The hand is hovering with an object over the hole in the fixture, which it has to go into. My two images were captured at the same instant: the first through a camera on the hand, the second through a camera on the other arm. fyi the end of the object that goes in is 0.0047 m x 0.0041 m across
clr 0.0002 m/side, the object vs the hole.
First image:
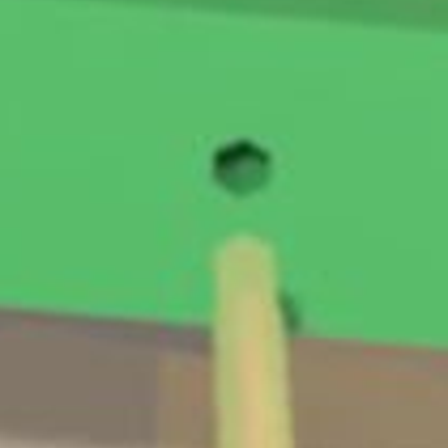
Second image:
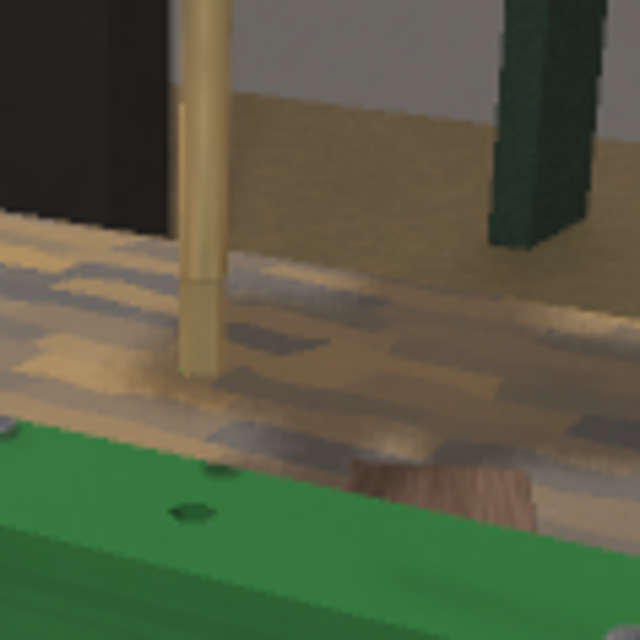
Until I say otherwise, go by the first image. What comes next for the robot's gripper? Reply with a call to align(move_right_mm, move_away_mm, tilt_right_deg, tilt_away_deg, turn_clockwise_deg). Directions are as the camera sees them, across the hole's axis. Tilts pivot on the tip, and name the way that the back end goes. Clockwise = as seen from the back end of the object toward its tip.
align(0.2, -1.1, 0, 0, 8)
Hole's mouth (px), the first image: (241, 168)
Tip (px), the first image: (244, 262)
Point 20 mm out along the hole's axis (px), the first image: (248, 277)
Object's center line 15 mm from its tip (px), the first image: (249, 353)
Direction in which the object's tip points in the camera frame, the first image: [0.07, -0.25, 0.97]
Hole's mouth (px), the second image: (193, 512)
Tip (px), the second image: (201, 370)
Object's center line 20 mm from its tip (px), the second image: (204, 171)
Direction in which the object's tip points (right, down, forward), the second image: [-0.06, 0.94, 0.33]
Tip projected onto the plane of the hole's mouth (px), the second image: (198, 509)
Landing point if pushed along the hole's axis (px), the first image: (240, 181)

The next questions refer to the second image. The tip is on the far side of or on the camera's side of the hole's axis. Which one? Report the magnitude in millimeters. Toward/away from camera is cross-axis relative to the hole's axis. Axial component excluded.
1 mm to the far side

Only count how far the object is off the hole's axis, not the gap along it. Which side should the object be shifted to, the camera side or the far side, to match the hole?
The camera side, 1 mm.
